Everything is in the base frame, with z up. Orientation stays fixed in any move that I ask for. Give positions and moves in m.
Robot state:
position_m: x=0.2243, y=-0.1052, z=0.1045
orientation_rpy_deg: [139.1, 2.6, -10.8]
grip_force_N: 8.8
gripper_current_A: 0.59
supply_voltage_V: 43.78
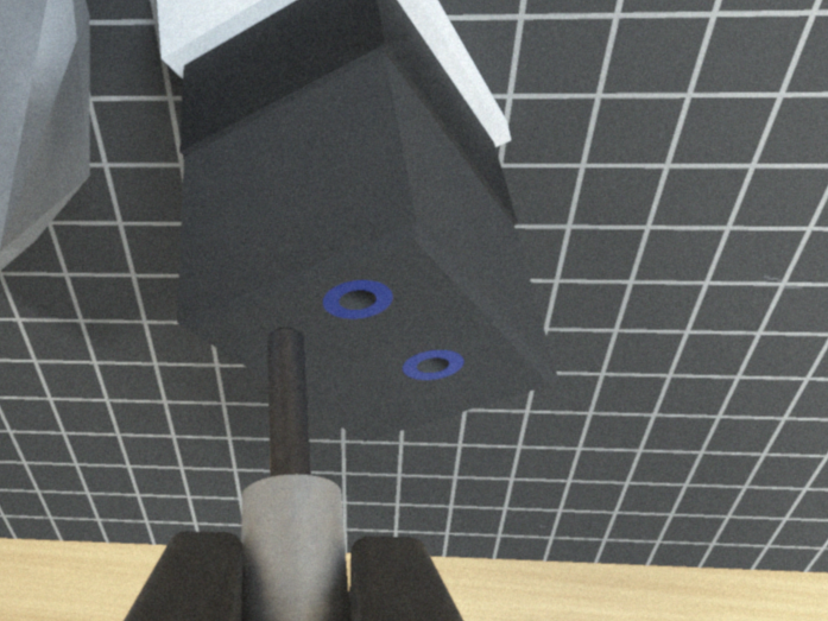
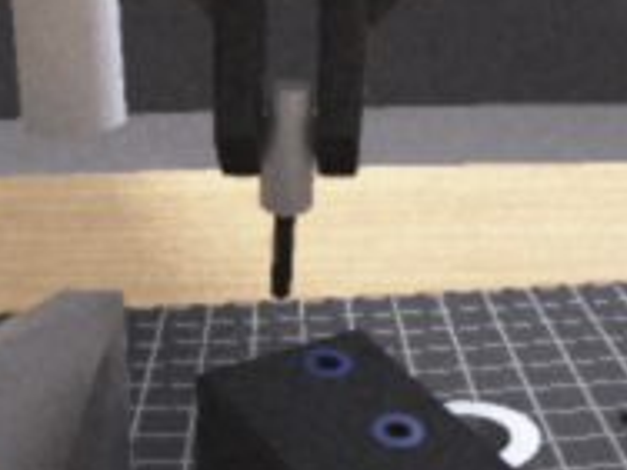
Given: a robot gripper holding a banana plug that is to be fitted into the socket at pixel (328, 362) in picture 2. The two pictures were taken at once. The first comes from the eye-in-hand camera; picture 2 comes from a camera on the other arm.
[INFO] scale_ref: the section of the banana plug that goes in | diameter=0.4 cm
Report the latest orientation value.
[139.1, 2.6, -10.8]
